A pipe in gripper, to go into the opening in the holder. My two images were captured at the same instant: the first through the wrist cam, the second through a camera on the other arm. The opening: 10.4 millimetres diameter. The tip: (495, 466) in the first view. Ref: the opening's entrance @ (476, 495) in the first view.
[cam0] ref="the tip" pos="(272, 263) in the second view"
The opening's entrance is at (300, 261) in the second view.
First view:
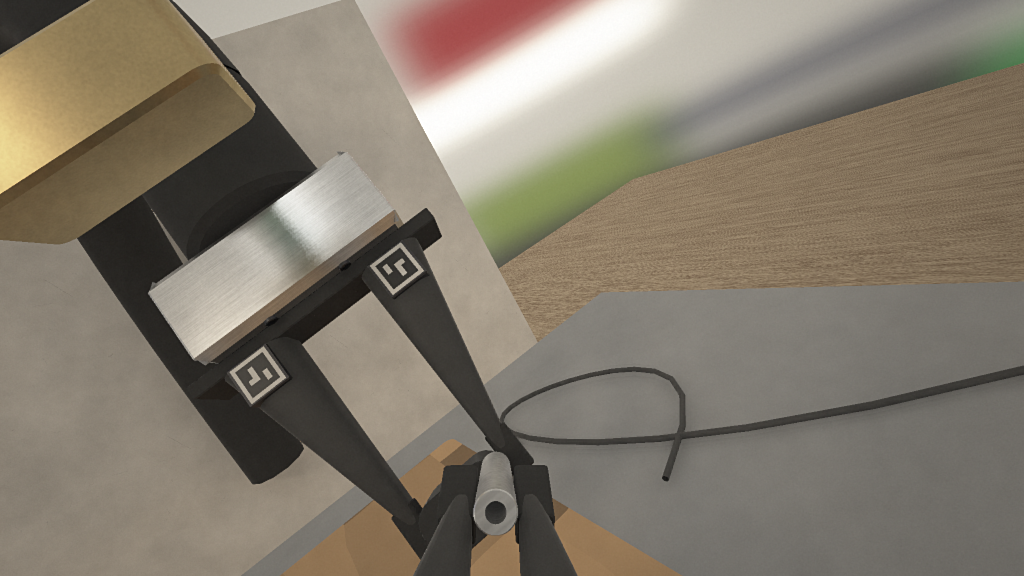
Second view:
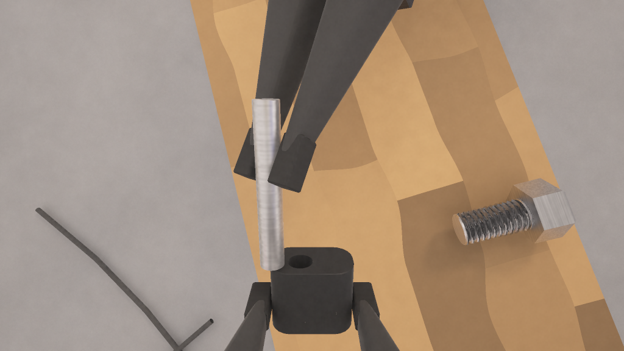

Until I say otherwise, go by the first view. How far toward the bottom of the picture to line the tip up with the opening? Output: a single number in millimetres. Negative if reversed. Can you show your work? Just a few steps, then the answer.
Tip at (495, 466), opening at (476, 495)
Gap along the axis ≈ 0.9 mm
Pushed straight in, it lands at (495, 466)
Its miss has a component of 29.4 px toward the top of the picture
Scale that way ≈ 3.06 px/mm
Offset = 29.4 / 3.06 = 9.6 mm
So: +9.6
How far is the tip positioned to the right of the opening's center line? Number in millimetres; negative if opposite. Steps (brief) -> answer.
Tip at (495, 466), opening at (476, 495)
Gap along the axis ≈ 0.9 mm
Pushed straight in, it lands at (495, 466)
Its miss has a component of 19.1 px right
Scale that way ≈ 2.91 px/mm
Offset = 19.1 / 2.91 = 6.6 mm
So: +6.6
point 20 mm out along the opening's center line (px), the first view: (474, 509)
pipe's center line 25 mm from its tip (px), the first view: (495, 479)
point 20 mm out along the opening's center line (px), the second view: (299, 217)
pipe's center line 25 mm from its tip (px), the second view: (270, 206)
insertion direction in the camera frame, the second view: [0.00, 0.96, 0.28]
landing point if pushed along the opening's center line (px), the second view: (272, 265)
